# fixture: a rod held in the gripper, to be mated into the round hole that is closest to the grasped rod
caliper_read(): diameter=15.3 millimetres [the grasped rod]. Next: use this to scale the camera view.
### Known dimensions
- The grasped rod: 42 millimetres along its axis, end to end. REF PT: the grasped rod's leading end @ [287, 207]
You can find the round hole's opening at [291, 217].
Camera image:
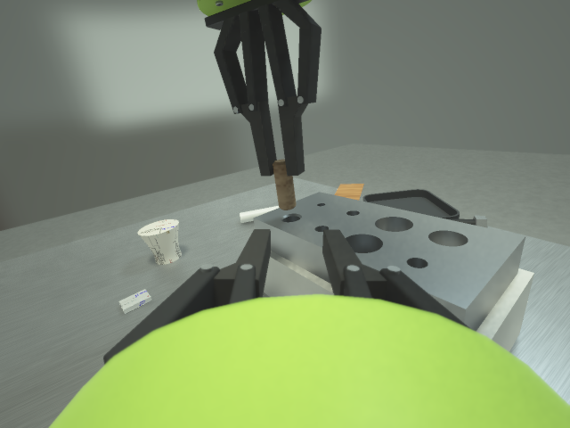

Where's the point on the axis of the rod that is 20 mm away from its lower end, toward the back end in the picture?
[284, 186]
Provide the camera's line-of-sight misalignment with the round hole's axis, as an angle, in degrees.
67.6
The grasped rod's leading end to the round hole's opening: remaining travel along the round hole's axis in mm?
9.4 mm
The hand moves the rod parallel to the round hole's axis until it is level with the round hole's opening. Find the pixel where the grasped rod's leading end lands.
[289, 217]
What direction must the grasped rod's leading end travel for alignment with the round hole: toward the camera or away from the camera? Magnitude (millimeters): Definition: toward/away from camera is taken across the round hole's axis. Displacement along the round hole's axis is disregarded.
Hard to tell from this view: probably between 6.0 mm toward and 4.0 mm away. A closer look or another angle would help.
